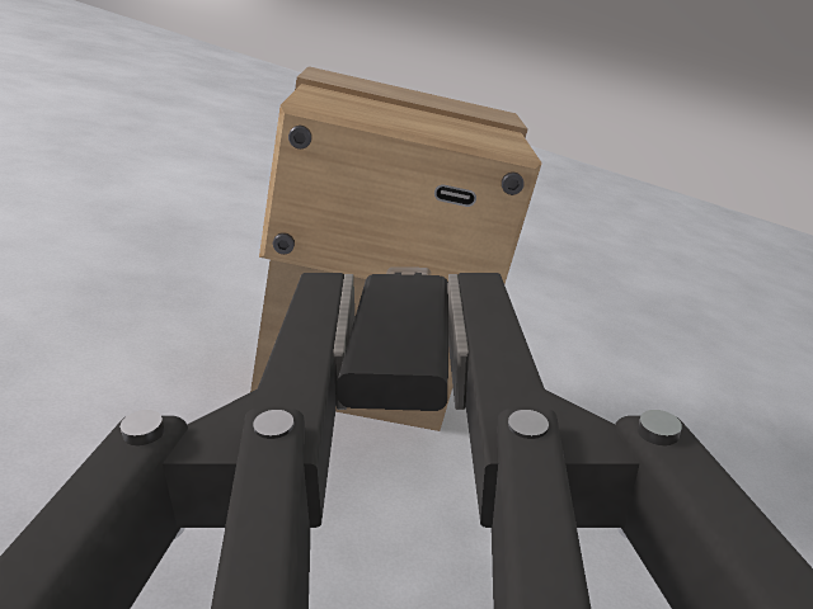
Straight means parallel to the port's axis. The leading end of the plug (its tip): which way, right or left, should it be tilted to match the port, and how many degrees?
Left, 3°

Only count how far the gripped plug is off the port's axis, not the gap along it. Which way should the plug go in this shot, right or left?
It should go right.

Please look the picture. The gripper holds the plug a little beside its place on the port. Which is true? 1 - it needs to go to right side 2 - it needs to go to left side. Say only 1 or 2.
1

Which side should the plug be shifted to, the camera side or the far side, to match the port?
The camera side, 3.8 mm.

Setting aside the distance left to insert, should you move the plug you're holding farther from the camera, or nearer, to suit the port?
Nearer

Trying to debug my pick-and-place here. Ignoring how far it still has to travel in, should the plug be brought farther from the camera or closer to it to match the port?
Closer

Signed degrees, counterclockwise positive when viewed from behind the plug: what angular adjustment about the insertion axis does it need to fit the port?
-12

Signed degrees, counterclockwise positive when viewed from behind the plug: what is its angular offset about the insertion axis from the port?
+12
